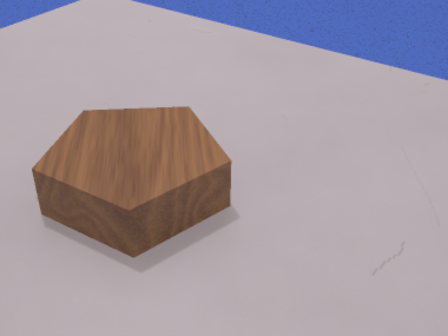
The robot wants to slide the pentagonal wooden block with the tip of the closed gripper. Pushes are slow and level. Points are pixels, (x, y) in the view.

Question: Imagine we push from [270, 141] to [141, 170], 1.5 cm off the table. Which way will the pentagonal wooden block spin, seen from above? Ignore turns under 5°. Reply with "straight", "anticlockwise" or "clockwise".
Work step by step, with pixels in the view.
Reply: In the view, it goes mostly left.
The center of mass is at [135, 170]. Projected to the push's height, it's at [134, 157].
The push's line passes below the center of mass.
Pushing left, below the center of mass, turns it clockwise.
Answer: clockwise
